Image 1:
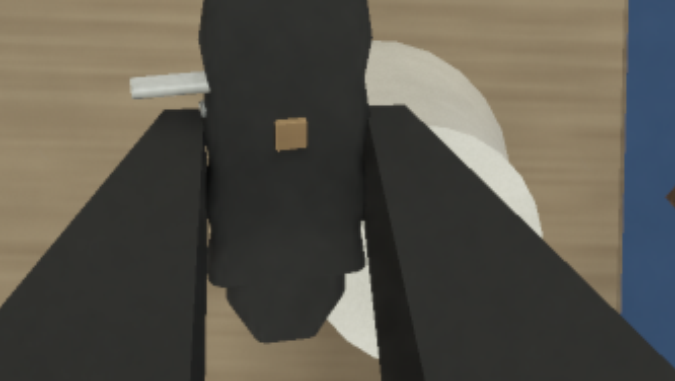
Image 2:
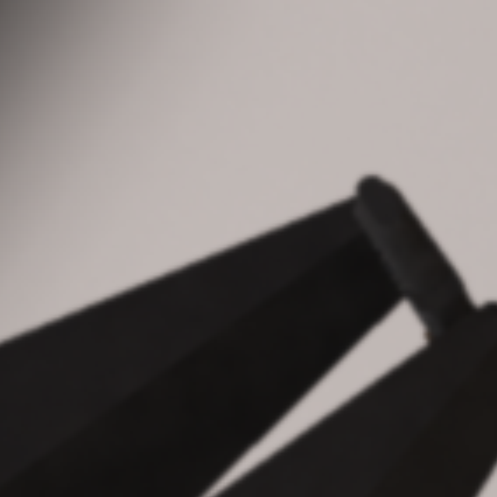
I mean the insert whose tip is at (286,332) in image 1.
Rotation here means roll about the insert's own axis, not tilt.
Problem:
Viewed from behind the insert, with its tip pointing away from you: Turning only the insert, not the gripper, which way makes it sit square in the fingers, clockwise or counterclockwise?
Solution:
clockwise

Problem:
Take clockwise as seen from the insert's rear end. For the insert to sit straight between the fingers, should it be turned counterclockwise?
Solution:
no

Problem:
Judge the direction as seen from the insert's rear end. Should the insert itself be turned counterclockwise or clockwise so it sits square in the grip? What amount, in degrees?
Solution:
8° clockwise

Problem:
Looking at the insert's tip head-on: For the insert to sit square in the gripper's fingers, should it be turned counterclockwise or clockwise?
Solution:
counterclockwise

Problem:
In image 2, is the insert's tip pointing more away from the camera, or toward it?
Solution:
toward
